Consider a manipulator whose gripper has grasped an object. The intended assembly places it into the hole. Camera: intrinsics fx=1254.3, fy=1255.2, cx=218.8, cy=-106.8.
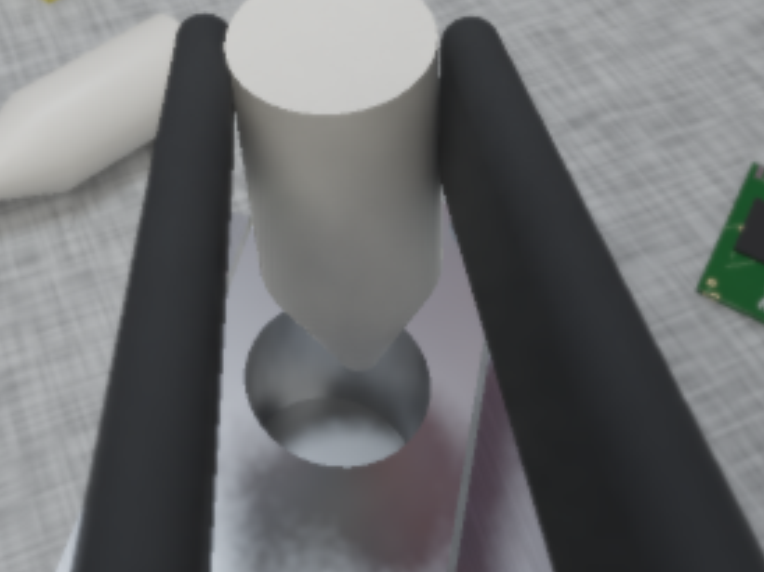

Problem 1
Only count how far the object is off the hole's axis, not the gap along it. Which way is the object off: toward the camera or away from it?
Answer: Toward the camera, 2.9 mm.
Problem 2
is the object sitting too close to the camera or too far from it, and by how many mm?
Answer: too close to the camera, 2.9 mm
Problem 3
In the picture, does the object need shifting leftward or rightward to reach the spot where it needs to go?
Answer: It needs shifting leftward.
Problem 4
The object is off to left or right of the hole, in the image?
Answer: Right
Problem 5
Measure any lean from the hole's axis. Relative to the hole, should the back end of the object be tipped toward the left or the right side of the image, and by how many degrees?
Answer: Toward the right side, 6.0 degrees
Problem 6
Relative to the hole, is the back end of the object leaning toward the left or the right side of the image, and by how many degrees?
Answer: Toward the left side, 6.0 degrees
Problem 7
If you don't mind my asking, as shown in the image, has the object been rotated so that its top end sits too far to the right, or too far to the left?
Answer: Its top end sits 6.0° too far to the left.
